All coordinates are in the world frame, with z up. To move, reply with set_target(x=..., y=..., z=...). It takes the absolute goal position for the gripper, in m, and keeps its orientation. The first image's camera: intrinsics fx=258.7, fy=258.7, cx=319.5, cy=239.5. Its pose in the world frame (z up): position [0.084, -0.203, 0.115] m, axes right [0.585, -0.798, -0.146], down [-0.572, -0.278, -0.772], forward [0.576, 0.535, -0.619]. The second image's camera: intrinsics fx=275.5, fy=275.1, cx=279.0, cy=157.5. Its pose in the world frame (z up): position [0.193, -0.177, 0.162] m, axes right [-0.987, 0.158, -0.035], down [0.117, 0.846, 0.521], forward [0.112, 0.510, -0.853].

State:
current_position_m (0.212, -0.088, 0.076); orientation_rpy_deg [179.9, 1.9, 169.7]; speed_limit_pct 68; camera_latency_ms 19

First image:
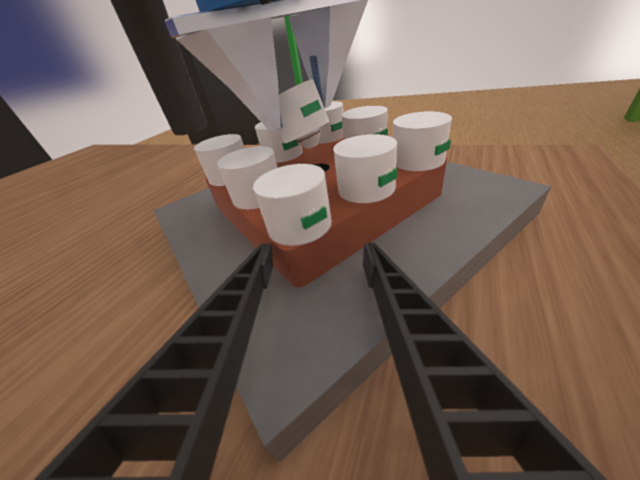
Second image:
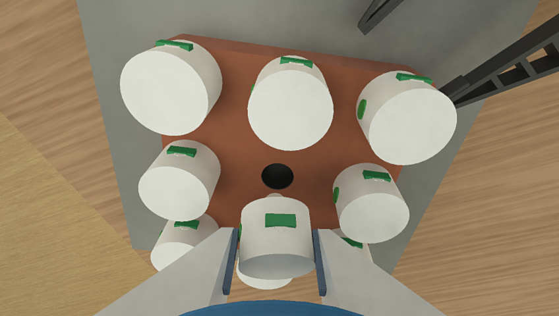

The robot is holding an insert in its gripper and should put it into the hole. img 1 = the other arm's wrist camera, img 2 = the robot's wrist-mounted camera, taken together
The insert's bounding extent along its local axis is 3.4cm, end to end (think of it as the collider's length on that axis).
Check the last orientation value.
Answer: [179.9, 1.9, 169.7]
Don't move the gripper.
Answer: set_target(x=0.212, y=-0.088, z=0.076)
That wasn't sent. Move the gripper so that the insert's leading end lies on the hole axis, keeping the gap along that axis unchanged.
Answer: set_target(x=0.211, y=-0.090, z=0.076)
